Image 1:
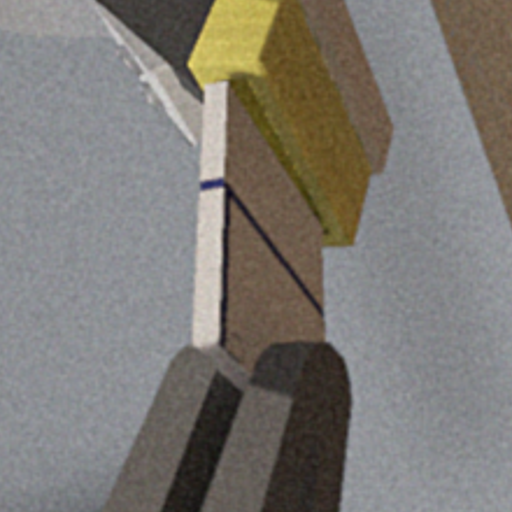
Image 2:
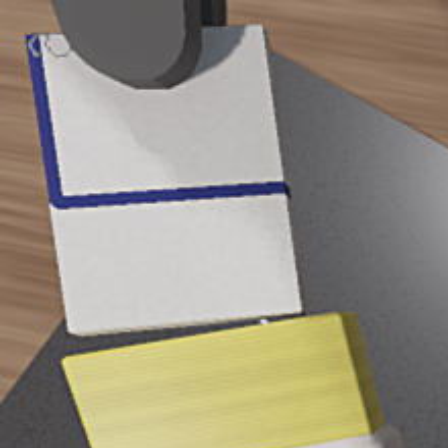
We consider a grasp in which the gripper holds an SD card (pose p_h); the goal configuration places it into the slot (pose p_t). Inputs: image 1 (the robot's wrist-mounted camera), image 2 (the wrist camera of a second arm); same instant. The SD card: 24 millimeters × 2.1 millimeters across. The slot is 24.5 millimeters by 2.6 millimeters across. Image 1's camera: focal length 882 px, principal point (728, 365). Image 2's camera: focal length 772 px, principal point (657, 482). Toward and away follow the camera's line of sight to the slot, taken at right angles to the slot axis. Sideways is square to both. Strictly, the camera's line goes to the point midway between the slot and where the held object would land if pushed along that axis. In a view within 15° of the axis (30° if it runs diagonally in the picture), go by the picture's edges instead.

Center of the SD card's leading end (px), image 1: (269, 162)
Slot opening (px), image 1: (280, 167)
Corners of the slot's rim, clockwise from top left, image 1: (220, 82), (245, 82), (329, 237), (309, 237)
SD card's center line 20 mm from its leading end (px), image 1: (269, 305)
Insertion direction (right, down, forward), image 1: [-0.05, -0.84, 0.55]
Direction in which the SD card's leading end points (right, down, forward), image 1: [-0.24, -0.85, 0.47]
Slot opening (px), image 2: (216, 333)
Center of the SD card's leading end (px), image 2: (191, 324)
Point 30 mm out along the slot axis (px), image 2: (128, 41)
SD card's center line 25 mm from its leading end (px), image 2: (159, 97)
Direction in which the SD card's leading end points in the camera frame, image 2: [0.12, 0.99, 0.03]
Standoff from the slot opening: 1.4 mm
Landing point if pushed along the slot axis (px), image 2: (195, 336)
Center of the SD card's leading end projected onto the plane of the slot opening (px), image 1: (272, 153)
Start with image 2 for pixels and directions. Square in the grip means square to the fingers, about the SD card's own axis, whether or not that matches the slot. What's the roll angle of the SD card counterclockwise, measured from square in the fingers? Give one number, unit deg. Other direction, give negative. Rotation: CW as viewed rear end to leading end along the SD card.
0
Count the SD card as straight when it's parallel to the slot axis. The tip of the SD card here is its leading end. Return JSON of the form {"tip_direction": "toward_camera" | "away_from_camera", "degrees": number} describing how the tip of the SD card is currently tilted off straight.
{"tip_direction": "toward_camera", "degrees": 9}
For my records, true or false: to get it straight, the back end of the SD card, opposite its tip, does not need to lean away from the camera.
True
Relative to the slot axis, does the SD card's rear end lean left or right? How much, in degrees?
Right, 8°
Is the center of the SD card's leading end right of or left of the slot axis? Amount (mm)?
Left, 2.1 mm
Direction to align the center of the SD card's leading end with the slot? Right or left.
Right
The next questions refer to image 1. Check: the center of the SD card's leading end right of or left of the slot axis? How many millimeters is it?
Left, 1.2 mm
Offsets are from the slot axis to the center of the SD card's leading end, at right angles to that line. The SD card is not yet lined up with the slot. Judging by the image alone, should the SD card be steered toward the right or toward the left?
Toward the right
